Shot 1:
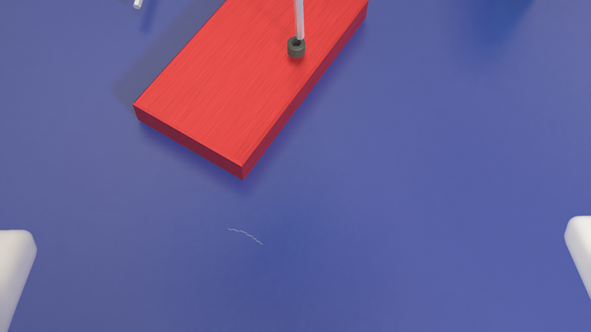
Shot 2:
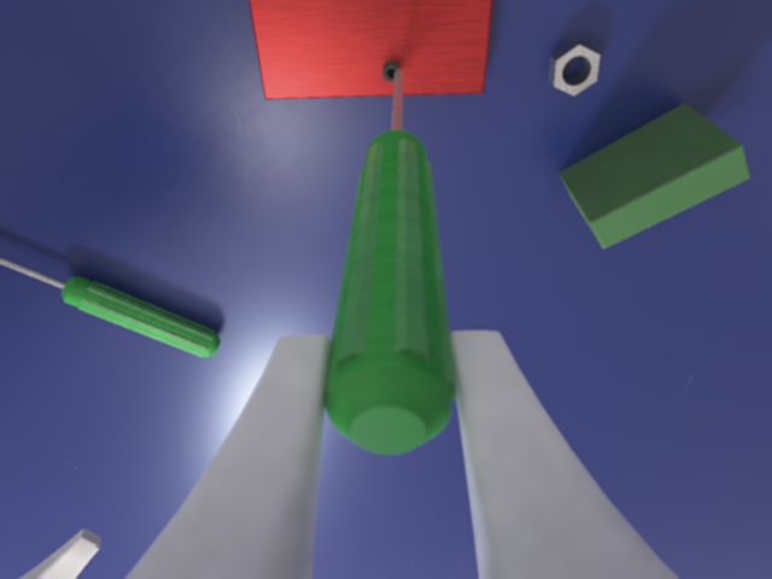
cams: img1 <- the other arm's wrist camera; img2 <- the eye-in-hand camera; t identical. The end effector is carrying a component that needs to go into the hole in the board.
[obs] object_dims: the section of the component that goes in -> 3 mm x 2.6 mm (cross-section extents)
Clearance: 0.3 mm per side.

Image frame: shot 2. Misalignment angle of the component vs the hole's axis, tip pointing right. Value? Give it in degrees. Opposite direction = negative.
2
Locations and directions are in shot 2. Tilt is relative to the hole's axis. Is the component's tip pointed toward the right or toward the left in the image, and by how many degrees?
Toward the right, 2°
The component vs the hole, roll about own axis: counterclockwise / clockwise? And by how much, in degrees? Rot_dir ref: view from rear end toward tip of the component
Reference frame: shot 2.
Unclear from this view: probably between 17 degrees clockwise and 15 degrees counterclockwise. I'd look again from closer, or from another side.
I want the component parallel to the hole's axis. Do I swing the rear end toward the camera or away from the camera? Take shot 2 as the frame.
away
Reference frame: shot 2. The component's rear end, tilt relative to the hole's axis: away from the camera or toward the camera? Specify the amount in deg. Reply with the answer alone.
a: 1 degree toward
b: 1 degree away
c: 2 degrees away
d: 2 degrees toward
d
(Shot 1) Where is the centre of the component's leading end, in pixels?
(300, 37)
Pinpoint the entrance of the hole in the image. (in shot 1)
(296, 42)
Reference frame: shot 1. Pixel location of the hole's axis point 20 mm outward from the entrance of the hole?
(297, 3)
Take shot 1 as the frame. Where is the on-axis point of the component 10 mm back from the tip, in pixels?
(299, 18)
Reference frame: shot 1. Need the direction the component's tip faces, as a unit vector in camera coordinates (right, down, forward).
[0.04, 0.47, 0.88]
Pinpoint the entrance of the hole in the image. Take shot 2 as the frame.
(391, 73)
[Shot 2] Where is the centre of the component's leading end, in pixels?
(398, 73)
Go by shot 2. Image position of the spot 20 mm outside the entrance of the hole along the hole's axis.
(392, 90)
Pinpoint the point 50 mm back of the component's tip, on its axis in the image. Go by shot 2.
(397, 116)
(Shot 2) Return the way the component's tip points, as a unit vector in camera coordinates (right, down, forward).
[0.03, -0.59, 0.81]
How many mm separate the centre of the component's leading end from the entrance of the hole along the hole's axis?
0.2 mm
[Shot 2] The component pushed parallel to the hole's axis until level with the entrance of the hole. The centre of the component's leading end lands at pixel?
(398, 73)
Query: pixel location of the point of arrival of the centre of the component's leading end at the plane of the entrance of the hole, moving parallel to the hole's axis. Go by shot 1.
(300, 37)
